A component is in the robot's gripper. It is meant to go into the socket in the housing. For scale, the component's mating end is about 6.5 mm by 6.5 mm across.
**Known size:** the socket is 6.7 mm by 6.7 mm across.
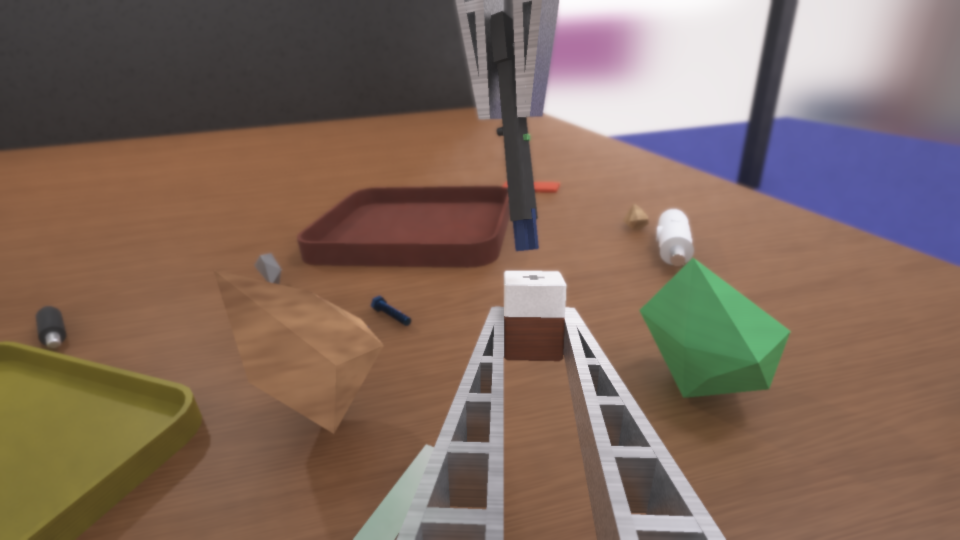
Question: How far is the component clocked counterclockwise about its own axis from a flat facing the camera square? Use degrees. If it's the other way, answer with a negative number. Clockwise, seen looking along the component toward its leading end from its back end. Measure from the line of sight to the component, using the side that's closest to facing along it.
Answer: -24

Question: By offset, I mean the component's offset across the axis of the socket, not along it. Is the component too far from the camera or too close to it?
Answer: Too close to the camera, by 5.1 mm.

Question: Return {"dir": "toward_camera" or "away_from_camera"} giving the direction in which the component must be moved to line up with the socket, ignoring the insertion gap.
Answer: {"dir": "away_from_camera"}

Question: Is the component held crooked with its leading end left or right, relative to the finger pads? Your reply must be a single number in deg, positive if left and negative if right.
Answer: -10

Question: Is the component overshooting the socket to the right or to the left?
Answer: left

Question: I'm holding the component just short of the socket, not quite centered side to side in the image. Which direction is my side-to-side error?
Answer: Leftward.

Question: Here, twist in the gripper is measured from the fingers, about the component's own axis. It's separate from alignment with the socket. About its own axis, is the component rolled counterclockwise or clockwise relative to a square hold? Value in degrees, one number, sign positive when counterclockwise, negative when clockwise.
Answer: -1

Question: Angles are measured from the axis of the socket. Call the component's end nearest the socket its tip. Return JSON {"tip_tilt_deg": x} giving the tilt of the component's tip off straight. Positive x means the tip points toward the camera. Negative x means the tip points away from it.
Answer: {"tip_tilt_deg": 9}

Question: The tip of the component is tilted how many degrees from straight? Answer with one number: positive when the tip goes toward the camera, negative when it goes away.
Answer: +9°

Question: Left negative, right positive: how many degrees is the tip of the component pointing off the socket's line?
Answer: 7°

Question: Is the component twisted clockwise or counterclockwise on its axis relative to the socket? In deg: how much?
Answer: clockwise, 27°
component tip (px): [527, 250]
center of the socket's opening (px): [533, 277]
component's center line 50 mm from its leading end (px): [510, 78]

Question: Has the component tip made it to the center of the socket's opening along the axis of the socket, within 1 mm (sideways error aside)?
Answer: no
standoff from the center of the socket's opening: 9.3 mm
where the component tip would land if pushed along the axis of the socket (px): [526, 281]
